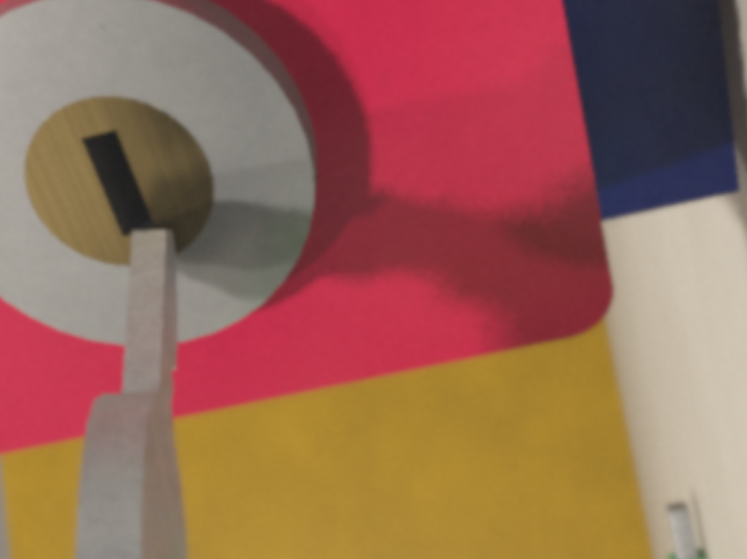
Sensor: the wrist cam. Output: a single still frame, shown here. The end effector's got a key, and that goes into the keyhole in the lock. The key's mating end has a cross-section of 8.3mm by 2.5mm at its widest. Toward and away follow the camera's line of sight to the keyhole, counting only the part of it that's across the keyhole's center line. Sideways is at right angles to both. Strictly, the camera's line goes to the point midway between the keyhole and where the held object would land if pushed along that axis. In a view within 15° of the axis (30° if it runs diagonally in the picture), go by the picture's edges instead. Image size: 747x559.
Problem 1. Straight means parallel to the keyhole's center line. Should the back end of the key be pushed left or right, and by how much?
Left, 9°

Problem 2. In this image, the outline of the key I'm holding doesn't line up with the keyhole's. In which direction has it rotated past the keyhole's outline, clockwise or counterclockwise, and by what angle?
Clockwise, 14°.

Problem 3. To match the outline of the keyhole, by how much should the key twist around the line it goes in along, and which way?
Anticlockwise, 14°.

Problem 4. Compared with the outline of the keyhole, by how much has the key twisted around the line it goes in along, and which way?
Clockwise, 14°.

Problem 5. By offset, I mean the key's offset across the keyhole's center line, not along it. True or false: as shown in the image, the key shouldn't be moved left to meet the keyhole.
False

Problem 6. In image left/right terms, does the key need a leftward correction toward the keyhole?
Yes

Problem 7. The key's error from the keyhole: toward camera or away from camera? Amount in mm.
Away from camera, 4 mm.

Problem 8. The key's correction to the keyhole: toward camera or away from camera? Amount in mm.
Toward camera, 4 mm.

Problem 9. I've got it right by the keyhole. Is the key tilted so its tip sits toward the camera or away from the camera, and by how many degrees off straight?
Tip toward the camera, 12°

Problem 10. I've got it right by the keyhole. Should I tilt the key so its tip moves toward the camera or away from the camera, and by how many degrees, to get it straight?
Tip away from the camera, 12°

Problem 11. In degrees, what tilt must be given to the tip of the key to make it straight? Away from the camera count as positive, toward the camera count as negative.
+12°
